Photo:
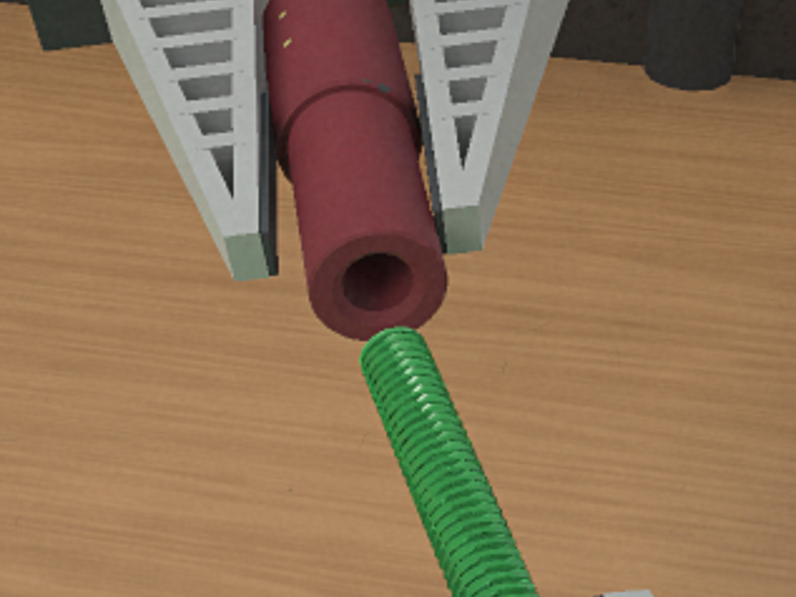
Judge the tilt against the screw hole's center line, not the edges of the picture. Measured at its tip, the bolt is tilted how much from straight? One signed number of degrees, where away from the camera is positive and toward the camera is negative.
-5°
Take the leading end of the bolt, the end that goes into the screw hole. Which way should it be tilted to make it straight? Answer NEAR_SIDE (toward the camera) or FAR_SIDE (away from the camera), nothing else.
FAR_SIDE
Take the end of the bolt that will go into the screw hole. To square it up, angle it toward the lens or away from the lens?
Away from the lens
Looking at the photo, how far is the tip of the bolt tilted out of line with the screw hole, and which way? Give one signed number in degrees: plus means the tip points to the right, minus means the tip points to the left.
-8°
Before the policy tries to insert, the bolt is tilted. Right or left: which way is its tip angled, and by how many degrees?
Left, 8 degrees
